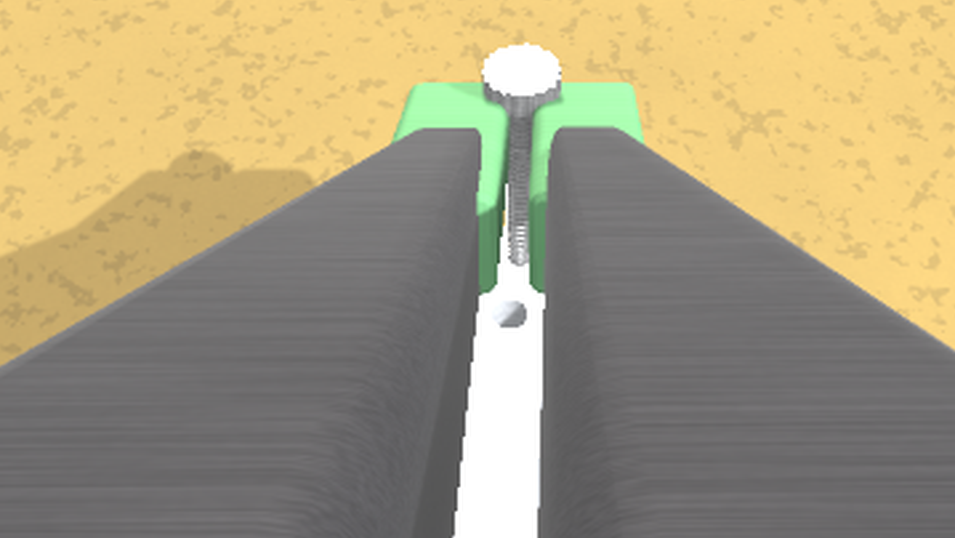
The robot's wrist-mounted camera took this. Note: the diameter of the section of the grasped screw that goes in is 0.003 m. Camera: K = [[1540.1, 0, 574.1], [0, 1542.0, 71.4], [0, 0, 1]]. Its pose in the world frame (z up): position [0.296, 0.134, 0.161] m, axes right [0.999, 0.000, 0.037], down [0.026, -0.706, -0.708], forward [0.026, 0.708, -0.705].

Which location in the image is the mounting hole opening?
(509, 314)

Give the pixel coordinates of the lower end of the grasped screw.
(522, 257)

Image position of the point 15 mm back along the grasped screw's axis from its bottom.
(522, 151)

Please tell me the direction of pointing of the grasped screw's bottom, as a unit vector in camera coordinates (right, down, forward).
[-0.02, 0.75, 0.66]

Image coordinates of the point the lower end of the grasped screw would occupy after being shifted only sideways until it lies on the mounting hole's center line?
(510, 262)

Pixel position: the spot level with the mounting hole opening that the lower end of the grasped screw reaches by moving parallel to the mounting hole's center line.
(521, 309)

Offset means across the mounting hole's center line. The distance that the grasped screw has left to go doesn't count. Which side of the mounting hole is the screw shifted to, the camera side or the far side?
The far side, 1 mm.

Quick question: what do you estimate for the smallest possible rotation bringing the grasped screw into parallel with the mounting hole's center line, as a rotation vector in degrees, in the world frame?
[4, 1, 0]

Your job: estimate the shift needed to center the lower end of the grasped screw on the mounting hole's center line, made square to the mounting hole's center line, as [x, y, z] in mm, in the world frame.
[-1.2, -0.7, 0.0]

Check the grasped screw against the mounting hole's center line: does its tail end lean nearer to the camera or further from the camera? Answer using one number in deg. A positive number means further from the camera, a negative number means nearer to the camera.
3.6

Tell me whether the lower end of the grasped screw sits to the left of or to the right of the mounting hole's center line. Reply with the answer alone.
right

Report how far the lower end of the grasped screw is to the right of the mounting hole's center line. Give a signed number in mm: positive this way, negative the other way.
1

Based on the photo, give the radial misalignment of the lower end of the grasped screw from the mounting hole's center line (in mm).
1
